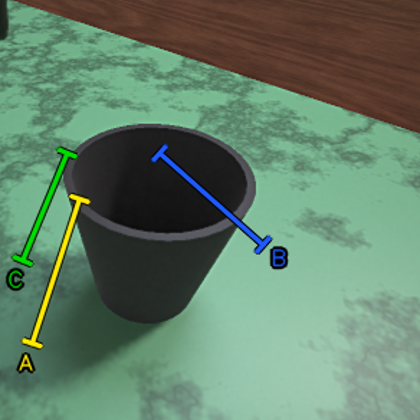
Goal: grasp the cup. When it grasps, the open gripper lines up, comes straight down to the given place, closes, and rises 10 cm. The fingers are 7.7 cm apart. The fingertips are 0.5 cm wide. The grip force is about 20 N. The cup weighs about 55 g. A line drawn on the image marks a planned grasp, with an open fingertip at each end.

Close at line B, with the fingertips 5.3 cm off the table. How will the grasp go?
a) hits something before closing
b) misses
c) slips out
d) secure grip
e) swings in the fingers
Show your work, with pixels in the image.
Open fingertips: (159, 153) and (263, 244)
Way in: clear.
The fingers overlap it by 2.1 cm from their tips.
They meet a corner or a slope.
That's too steep for friction to hold.
Answer: c
